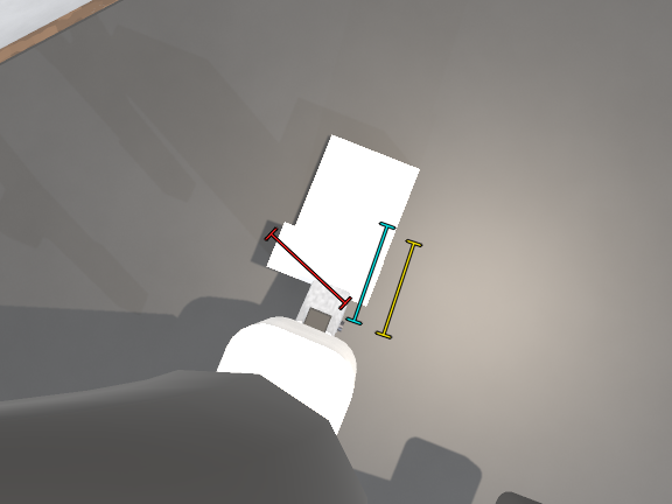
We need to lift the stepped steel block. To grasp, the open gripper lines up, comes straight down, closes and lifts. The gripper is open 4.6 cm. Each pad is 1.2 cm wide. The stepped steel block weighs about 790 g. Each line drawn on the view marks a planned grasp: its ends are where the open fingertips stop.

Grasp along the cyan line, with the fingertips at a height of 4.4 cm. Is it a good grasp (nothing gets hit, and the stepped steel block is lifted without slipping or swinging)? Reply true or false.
true
